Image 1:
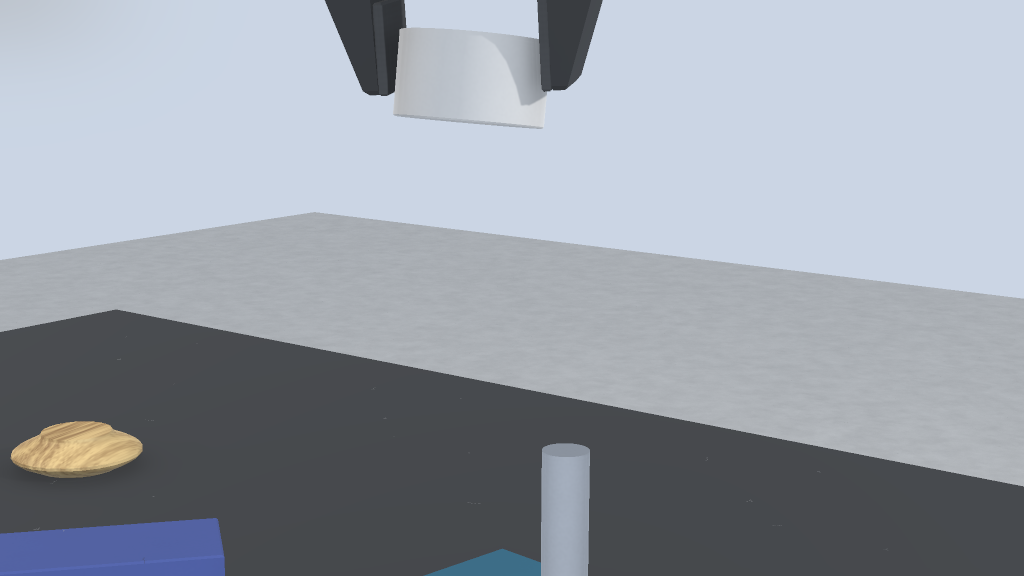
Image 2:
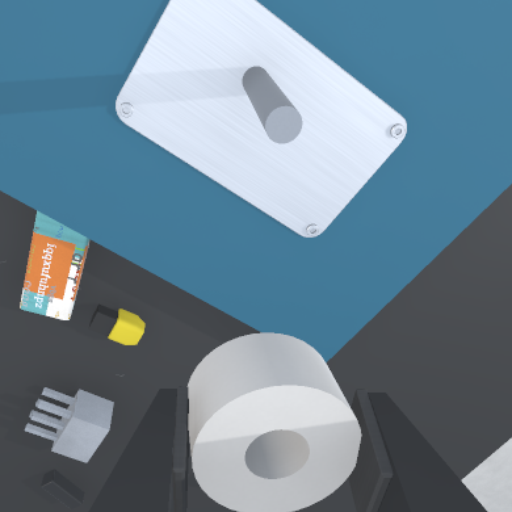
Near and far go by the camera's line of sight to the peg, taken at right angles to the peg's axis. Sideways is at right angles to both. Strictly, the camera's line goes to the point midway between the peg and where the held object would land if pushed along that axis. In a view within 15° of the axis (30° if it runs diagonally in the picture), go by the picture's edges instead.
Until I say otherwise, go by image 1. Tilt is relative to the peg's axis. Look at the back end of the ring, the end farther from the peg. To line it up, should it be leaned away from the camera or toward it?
Toward it
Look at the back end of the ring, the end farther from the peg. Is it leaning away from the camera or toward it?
Away
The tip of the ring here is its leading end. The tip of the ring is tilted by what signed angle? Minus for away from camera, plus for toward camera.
+6°
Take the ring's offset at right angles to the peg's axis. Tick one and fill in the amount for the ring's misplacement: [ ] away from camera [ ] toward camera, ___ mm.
Toward camera, 29.8 mm
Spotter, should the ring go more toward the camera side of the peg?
No
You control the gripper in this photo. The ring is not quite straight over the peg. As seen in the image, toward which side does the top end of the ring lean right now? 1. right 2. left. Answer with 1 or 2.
1
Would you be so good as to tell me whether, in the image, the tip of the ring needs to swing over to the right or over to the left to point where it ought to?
It needs to swing 5° over to the right.
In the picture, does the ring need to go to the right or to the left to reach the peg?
It needs to go to the right.
